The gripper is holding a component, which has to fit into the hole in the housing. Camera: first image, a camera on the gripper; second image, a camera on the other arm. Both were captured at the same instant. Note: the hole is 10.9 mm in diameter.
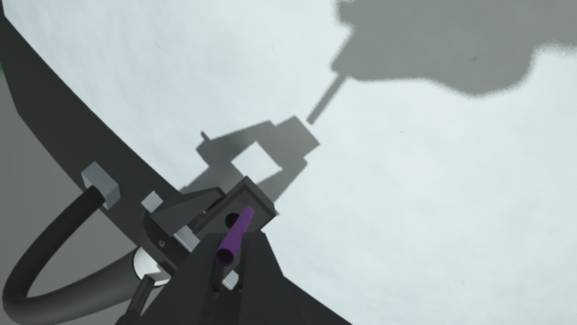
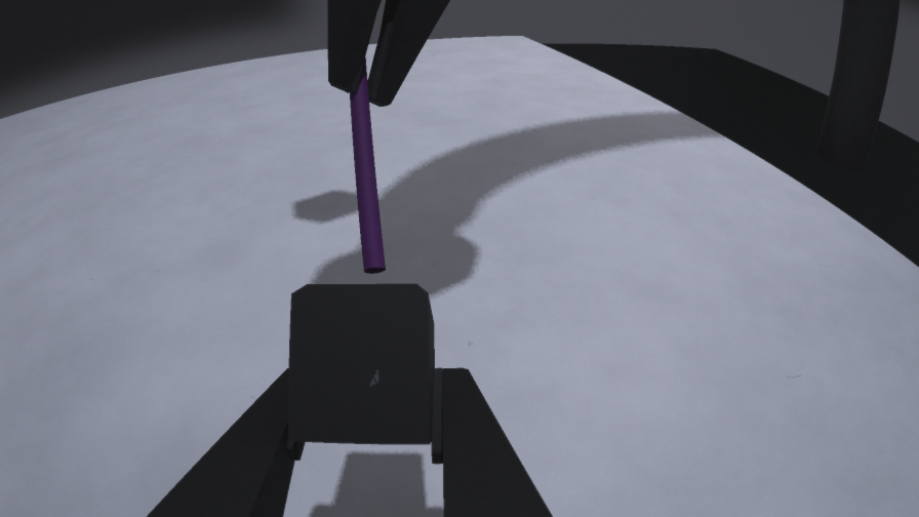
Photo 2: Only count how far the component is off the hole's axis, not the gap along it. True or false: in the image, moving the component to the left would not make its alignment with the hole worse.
True

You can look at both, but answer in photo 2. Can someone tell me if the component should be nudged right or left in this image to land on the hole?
It should be nudged left.

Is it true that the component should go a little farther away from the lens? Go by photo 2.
No

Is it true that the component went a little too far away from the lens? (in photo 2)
Yes

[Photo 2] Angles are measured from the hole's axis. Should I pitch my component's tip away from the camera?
Yes.

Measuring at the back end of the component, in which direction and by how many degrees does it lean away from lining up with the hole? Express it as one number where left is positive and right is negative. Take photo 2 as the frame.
+7°

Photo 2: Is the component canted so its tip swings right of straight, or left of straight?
Right
